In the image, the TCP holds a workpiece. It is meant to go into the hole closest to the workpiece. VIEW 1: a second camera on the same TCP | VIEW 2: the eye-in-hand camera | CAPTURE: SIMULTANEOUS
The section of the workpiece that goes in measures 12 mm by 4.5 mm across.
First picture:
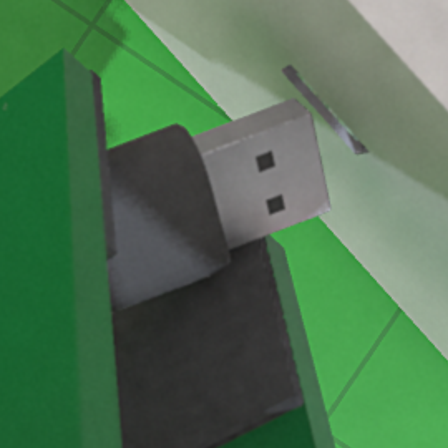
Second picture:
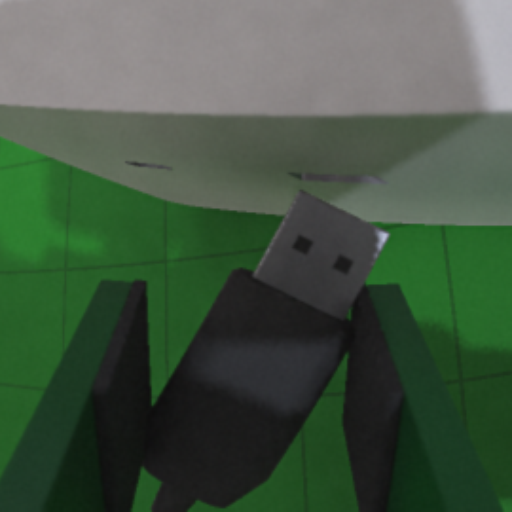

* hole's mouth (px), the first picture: [324, 110]
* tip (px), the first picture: [313, 154]
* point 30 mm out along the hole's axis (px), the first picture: [112, 300]
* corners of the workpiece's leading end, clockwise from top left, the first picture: [294, 96], [312, 112], [332, 211], [315, 192]
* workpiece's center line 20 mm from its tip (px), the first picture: [133, 223]
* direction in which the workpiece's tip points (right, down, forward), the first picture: [0.93, -0.36, 0.01]
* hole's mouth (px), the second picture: [337, 178]
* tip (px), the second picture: [344, 210]
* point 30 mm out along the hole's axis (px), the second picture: [299, 413]
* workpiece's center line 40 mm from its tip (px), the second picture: [188, 477]
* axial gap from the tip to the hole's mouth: 4.4 mm
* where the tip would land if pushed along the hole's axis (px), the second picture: [349, 175]
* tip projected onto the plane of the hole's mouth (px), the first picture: [345, 126]

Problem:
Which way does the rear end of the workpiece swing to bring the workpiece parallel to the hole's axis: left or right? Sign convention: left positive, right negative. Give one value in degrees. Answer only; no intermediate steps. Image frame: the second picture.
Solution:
-19

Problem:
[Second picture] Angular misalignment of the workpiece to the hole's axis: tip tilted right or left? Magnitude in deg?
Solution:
right, 19°

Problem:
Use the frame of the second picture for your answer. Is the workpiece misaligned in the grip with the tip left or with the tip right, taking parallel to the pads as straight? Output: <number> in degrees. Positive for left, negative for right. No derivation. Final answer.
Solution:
-27

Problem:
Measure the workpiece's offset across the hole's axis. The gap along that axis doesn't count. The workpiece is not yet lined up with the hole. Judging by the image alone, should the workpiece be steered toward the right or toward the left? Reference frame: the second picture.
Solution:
Toward the left

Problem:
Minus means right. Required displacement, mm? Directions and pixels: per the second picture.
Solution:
1.4 mm

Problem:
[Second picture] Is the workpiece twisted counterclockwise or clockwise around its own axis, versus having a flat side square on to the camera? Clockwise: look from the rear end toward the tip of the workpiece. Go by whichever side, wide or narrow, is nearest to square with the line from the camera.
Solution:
clockwise

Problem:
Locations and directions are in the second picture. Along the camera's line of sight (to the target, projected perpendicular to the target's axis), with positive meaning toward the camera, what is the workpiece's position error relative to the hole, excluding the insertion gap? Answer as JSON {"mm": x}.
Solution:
{"mm": 2.9}

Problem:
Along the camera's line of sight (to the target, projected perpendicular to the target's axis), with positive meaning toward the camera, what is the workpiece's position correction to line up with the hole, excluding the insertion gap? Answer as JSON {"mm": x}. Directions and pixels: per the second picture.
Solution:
{"mm": -2.9}

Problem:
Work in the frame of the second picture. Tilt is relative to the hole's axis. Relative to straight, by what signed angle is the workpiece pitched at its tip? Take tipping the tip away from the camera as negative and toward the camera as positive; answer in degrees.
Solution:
+8°

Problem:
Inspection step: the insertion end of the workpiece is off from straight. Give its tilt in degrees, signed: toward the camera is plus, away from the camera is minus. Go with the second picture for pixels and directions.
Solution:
8°

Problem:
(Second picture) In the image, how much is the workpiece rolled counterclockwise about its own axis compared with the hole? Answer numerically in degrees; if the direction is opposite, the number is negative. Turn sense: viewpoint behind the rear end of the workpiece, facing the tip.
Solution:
-30
